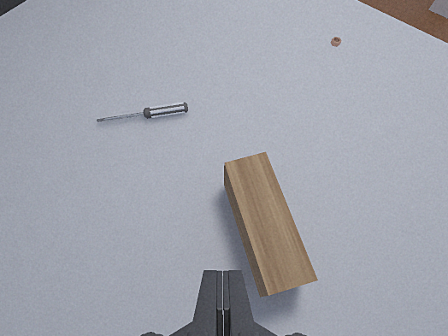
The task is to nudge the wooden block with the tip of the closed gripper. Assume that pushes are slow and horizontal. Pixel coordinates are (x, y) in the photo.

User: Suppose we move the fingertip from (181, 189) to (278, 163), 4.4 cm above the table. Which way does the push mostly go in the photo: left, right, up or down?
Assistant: right

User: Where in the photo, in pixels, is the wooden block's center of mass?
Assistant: (262, 224)

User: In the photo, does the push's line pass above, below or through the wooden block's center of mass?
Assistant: Above it

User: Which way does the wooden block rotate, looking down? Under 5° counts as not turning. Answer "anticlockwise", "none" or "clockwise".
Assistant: clockwise
